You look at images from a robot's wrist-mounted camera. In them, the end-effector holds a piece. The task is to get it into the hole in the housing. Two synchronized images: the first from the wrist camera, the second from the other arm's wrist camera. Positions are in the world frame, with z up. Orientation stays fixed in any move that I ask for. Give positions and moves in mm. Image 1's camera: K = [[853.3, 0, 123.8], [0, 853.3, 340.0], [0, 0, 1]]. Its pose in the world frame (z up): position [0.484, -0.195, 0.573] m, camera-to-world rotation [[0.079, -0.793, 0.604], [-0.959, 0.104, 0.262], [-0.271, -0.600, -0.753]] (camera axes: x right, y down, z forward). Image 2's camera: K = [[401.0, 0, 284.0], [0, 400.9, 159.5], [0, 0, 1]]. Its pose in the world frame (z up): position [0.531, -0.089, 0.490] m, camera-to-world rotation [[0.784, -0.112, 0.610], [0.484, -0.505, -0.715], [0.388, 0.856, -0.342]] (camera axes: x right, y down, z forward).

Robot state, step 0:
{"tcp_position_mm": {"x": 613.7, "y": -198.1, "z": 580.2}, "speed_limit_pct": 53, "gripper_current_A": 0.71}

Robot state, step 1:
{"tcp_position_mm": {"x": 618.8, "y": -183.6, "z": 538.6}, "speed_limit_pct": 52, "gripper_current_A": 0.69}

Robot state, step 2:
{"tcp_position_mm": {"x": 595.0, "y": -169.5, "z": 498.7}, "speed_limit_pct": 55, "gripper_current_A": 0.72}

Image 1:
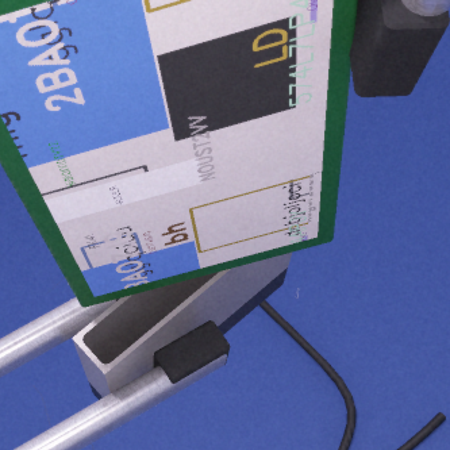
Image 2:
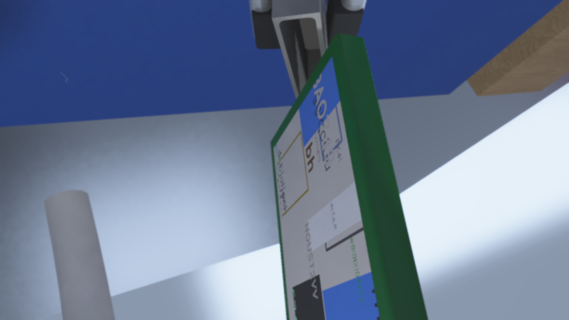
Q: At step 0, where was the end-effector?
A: {"x": 613.7, "y": -198.1, "z": 580.2}

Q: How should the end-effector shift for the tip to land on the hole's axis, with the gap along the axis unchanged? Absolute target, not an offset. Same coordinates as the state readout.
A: {"x": 594.1, "y": -167.0, "z": 499.0}
